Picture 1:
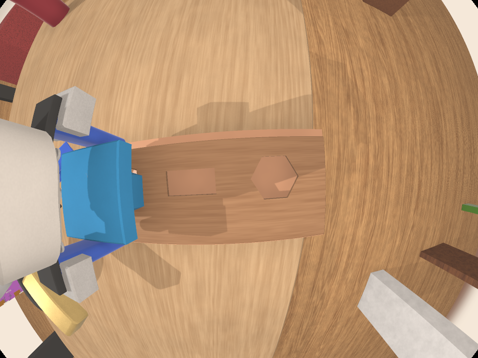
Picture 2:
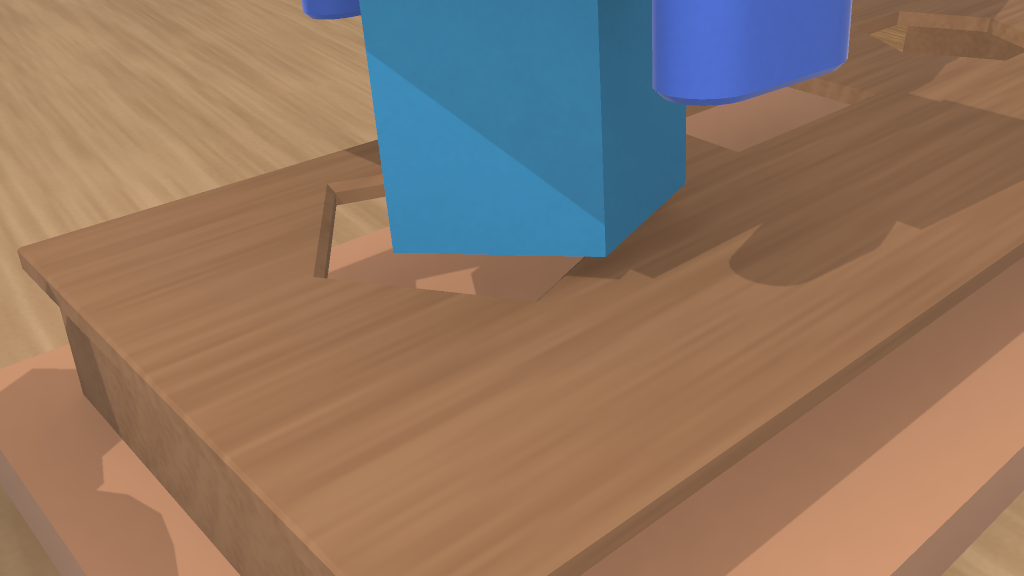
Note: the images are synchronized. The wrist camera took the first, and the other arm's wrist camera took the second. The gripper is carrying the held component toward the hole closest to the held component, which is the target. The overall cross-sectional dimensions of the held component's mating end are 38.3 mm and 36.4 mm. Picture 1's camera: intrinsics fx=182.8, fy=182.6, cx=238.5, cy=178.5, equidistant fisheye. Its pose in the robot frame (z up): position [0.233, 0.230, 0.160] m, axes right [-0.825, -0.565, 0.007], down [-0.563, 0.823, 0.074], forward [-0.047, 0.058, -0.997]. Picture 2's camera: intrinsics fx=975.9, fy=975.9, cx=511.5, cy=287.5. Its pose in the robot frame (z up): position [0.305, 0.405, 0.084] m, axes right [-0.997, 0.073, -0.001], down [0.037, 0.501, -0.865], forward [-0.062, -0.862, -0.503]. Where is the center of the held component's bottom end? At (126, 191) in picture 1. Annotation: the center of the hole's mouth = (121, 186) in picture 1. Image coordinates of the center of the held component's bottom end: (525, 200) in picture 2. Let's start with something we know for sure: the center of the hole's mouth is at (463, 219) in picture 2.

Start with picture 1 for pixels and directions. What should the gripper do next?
Swing the held component's rear end 6 degrees toward the bottom of the picture, pivoting on its leading end. Shift the held component 5.1 mm toward the top of the picture and 5.7 mm further from the camera. Then slide it straight in.
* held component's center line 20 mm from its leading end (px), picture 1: (111, 192)
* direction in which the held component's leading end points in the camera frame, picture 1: [0.00, 0.03, 1.00]
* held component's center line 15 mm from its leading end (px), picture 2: (517, 79)
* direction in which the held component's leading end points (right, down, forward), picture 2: [0.07, 0.90, 0.44]
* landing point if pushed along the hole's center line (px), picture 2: (525, 215)
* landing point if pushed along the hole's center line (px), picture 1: (127, 191)
